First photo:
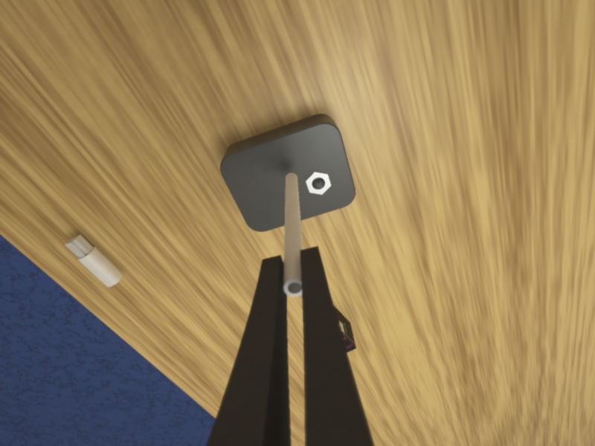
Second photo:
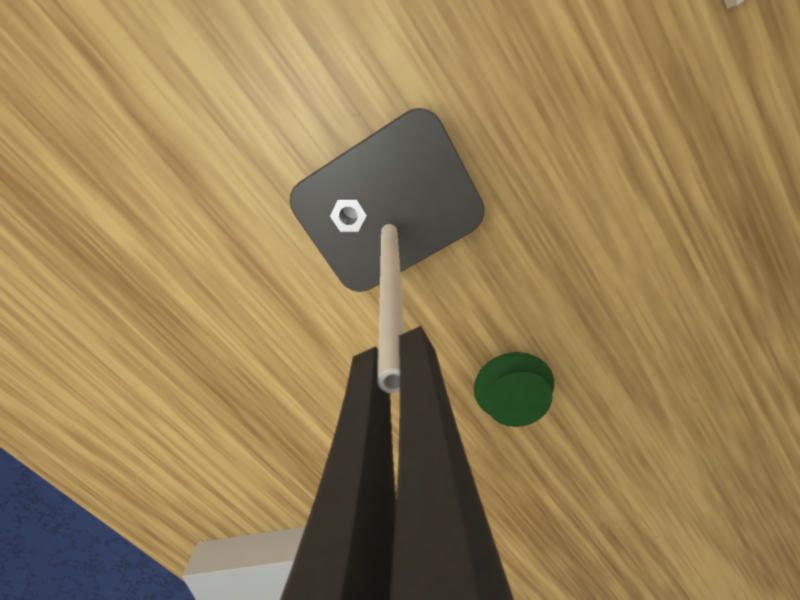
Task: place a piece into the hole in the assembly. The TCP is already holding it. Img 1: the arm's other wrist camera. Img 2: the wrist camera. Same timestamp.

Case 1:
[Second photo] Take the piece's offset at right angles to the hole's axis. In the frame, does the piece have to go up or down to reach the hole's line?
It has to go up in the frame.
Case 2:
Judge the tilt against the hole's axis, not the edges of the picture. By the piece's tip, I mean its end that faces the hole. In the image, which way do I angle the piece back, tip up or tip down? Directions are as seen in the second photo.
Tip down
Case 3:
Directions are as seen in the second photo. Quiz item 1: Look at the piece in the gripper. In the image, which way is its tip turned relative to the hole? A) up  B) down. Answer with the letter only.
A
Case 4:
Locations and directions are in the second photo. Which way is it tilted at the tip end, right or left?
left
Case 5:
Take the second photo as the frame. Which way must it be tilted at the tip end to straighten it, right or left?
right
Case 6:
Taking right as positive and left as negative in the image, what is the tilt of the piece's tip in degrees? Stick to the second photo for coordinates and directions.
-3°
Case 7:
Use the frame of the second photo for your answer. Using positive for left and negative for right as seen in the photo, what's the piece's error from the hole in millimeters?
-20.9 mm
